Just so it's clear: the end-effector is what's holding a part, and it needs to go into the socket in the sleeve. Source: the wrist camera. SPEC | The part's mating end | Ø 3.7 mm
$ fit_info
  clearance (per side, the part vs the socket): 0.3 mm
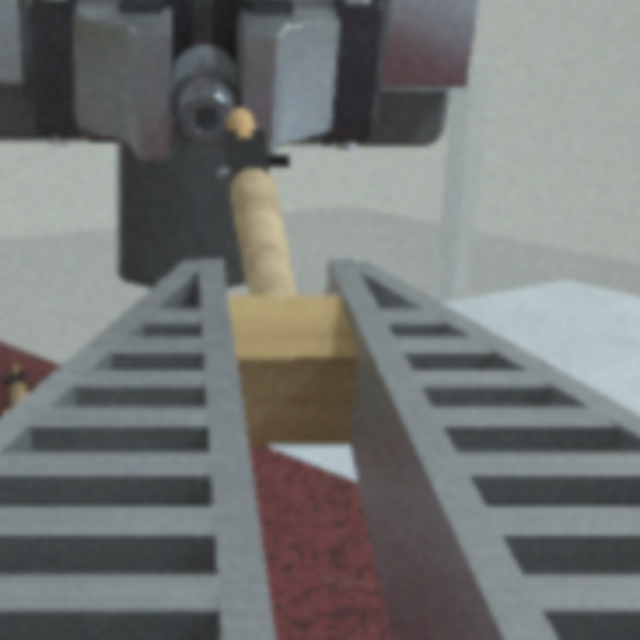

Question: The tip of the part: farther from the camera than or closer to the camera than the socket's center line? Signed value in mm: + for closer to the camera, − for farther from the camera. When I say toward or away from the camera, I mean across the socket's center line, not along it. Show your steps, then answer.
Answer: Tip at [239, 120], socket at [206, 119]
Gap along the axis ≈ 10.9 mm
Pushed straight in, it lands at [236, 98]
Its miss has a component of 17.6 px closer to the camera
Scale that way ≈ 6.19 px/mm
Offset = 17.6 / 6.19 = 2.8 mm
=> +2.8
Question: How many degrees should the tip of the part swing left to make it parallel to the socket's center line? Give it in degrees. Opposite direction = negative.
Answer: -1
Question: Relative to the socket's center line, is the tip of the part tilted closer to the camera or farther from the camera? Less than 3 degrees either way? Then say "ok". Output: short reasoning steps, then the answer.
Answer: If it were straight, the part would be seen about 18° from end-on
It's seen about 22° from end-on
Its back end leans 22 - 18 = 4° farther from the camera, so its tip points closer to the camera
=> closer
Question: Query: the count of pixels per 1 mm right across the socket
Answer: 6.4
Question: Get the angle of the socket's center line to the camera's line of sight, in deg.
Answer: 18 degrees
